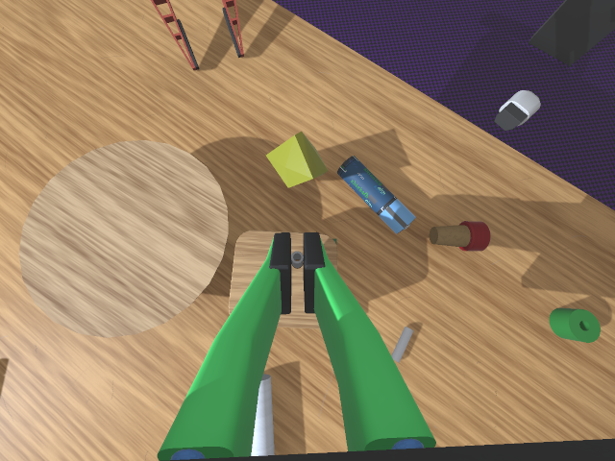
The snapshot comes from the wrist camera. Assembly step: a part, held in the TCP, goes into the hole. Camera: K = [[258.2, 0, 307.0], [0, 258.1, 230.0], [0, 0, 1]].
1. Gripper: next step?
It's lined up and straight, so guide it straight in.
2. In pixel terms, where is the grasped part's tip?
(297, 262)
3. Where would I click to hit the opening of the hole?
(297, 262)
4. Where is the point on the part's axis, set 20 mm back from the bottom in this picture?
(297, 258)
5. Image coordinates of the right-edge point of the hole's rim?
(303, 262)
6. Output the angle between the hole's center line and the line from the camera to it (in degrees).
6°
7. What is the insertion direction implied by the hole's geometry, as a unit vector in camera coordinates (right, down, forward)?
[-0.03, 0.23, 0.97]
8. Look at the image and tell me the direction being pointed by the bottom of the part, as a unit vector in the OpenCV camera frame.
[-0.03, 0.23, 0.97]
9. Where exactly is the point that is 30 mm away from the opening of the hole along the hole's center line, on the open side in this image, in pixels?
(297, 255)
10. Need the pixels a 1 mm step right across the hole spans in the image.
1.7
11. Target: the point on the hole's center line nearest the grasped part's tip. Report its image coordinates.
(297, 262)
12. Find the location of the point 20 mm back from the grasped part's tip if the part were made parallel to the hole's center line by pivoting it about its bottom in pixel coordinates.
(297, 258)
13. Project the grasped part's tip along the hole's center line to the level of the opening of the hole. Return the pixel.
(297, 262)
